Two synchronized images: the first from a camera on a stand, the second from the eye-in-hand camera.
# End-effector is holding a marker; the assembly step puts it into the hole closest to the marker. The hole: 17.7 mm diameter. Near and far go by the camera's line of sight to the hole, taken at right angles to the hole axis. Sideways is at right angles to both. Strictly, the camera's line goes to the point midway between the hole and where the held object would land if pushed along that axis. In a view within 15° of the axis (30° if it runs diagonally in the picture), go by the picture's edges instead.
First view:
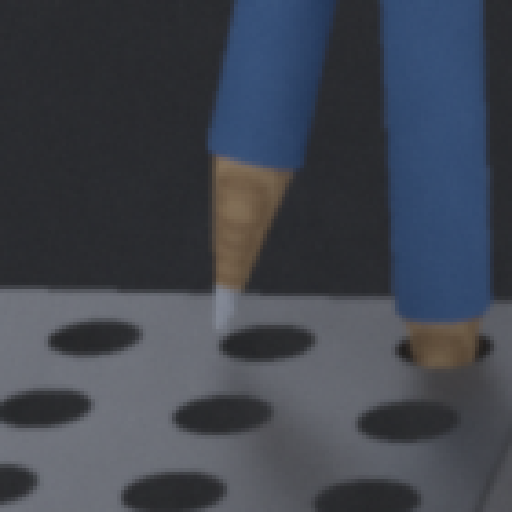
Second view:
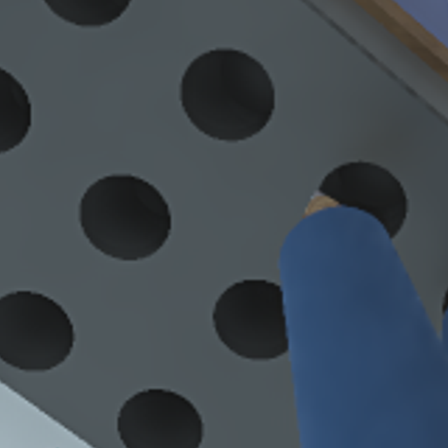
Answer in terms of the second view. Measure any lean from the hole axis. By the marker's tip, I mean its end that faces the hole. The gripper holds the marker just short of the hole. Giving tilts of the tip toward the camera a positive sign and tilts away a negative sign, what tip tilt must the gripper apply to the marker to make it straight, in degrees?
+8.8°
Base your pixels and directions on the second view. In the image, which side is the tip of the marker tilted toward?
Left
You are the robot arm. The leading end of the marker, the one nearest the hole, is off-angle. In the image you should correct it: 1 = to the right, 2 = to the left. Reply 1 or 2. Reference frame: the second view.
1
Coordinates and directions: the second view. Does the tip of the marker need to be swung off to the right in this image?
Yes.
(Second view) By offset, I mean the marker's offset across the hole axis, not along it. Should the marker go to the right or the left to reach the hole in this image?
The right
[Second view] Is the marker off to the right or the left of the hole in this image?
The left
